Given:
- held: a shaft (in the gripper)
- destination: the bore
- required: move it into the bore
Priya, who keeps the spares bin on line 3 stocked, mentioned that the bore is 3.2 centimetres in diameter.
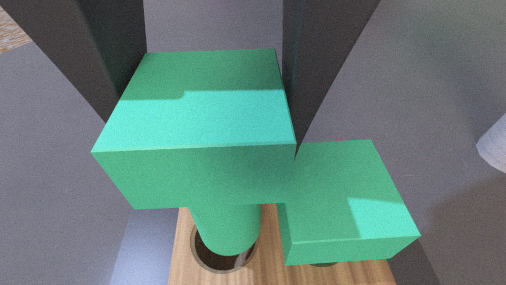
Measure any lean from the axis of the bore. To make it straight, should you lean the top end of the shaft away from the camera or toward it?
toward
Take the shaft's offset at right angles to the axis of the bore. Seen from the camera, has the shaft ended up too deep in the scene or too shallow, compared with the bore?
Too deep
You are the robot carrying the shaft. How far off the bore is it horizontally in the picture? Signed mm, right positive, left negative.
+3.9 mm
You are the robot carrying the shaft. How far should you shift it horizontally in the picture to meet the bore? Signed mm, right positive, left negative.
-3.9 mm
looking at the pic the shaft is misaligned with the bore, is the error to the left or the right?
to the right
